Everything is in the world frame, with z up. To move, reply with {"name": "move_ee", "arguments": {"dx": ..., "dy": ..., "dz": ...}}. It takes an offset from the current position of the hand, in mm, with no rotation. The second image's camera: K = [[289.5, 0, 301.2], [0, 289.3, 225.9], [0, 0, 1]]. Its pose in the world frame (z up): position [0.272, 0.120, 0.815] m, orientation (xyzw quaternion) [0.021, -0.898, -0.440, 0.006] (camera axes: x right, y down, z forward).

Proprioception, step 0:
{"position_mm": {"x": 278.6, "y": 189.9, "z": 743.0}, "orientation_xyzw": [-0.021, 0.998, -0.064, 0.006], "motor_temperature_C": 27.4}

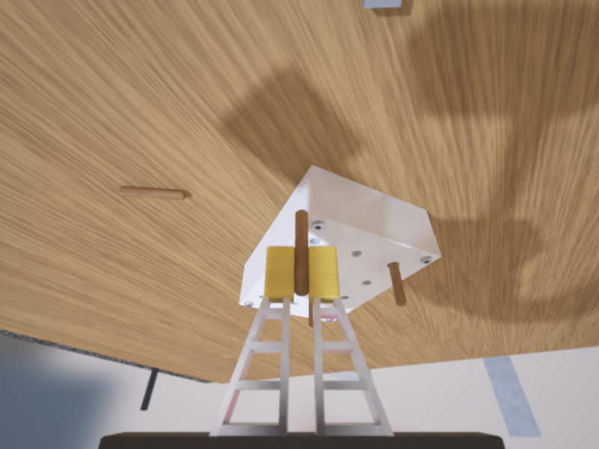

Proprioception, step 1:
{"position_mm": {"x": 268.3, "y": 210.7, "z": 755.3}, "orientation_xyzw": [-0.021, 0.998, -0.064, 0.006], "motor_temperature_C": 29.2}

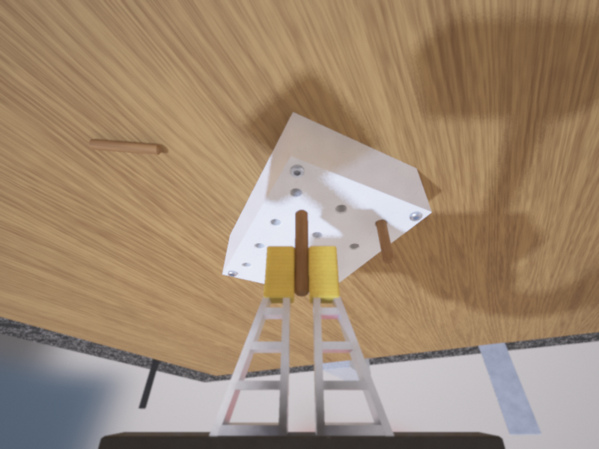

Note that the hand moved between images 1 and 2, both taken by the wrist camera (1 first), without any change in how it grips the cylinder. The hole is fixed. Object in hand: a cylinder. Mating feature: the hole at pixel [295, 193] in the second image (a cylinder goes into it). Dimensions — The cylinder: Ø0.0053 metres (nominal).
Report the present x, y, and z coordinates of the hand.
{"x": 268.3, "y": 210.7, "z": 755.3}
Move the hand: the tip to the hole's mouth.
{"name": "move_ee", "arguments": {"dx": 2.5, "dy": 6.6, "dz": -16.5}}
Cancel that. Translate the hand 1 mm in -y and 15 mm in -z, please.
{"name": "move_ee", "arguments": {"dx": 0.0, "dy": -1.0, "dz": -15.0}}
